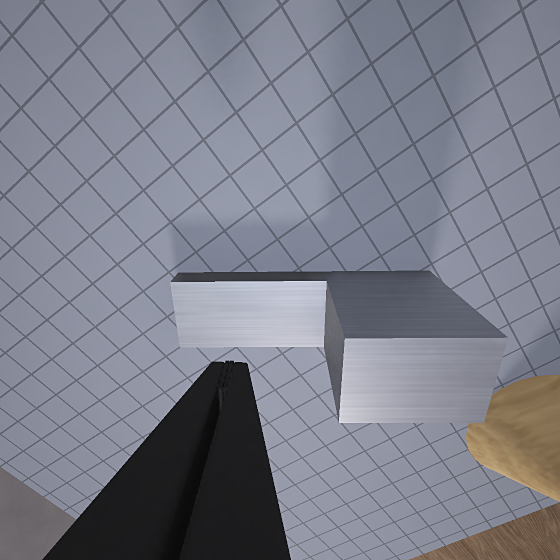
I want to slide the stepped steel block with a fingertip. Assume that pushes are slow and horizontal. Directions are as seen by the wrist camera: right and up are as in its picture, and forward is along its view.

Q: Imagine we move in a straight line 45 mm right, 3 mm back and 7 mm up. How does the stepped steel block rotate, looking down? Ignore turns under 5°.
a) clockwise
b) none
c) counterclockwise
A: b

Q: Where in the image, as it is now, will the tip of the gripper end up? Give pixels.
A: (350, 361)
